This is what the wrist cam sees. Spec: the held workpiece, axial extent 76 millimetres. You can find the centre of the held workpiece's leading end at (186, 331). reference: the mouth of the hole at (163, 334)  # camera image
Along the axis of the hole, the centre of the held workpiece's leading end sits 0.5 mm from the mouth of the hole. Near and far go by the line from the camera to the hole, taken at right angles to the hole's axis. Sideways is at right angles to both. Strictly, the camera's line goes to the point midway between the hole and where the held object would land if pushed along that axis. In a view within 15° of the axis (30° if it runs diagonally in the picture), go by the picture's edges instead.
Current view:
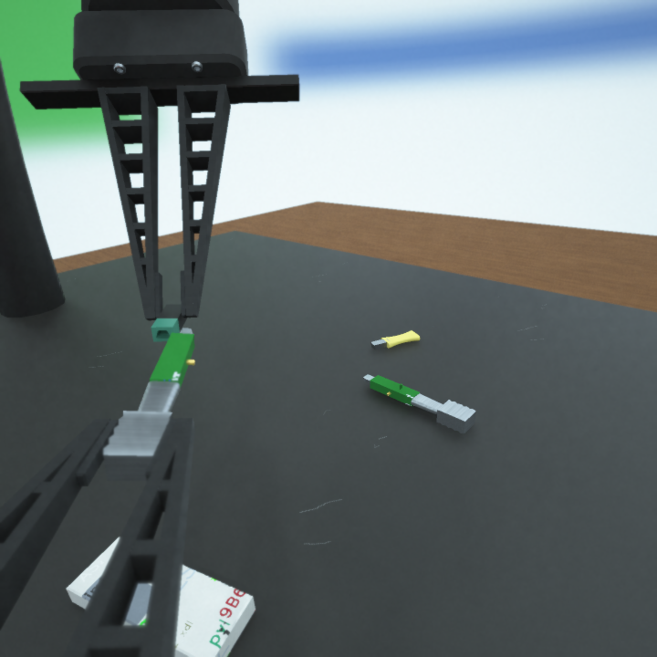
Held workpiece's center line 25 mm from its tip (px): (173, 363)
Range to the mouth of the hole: 19.2 cm
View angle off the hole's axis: 31 deg
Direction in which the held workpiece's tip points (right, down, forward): [-0.11, -0.44, 0.89]
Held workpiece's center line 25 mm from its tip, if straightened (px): (170, 363)
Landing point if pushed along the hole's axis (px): (186, 331)
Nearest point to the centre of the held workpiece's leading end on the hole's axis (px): (162, 335)

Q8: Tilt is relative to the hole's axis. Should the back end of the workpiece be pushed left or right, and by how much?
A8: Left, 2°

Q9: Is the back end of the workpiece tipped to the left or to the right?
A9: right

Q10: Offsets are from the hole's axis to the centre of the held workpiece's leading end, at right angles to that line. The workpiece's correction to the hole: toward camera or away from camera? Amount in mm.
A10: Away from camera, 6.3 mm.

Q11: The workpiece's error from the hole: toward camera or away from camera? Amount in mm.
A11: Toward camera, 6.3 mm.
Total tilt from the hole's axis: 2 deg
